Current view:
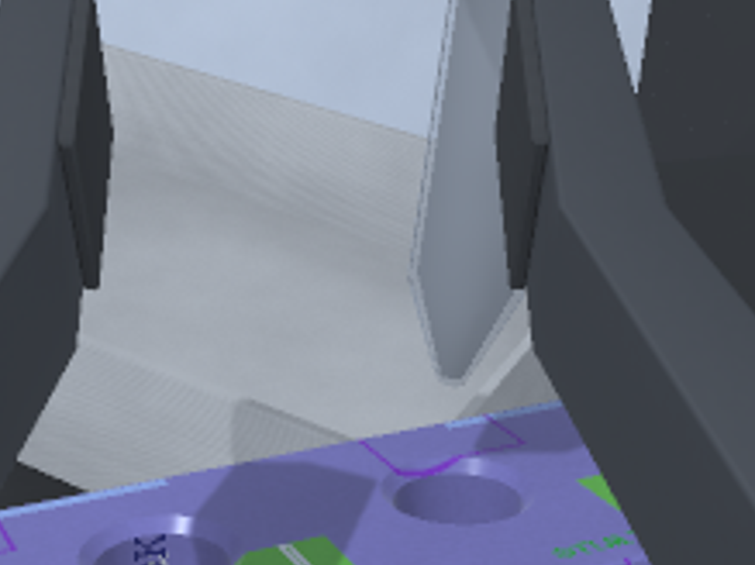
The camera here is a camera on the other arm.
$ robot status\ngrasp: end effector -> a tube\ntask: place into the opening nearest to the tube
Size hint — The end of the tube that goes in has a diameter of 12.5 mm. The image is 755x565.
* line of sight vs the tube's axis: 64°
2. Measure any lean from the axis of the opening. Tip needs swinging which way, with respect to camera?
Toward the camera.
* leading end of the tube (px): [450, 379]
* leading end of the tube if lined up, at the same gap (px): [457, 397]
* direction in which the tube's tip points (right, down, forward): [-0.12, 0.96, 0.24]
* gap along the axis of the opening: 10.2 mm
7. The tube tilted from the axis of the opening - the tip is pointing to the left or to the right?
left
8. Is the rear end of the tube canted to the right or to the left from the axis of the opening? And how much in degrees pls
8° right
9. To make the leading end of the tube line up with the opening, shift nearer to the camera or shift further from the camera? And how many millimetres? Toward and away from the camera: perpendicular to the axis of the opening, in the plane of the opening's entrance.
5.0 mm nearer
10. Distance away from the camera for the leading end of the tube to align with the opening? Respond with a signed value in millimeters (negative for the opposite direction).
-5.0
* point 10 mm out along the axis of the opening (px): [457, 399]
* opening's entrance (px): [458, 489]
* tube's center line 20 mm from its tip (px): [477, 208]
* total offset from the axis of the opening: 5.1 mm
